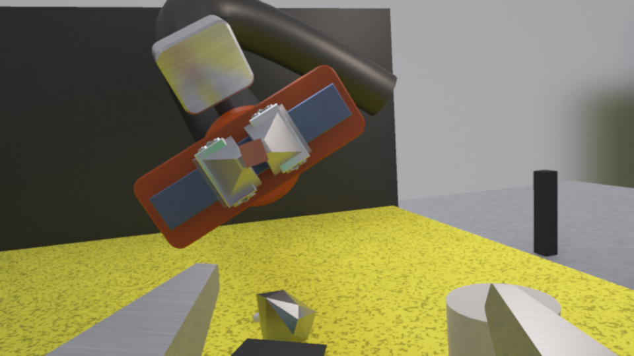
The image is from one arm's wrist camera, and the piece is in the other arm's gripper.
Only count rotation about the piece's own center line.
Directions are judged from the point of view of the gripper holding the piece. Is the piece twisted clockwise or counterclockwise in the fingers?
Counterclockwise

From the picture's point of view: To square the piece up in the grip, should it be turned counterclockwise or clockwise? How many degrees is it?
12° counterclockwise

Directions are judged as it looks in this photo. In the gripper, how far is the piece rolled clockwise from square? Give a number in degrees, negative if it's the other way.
12
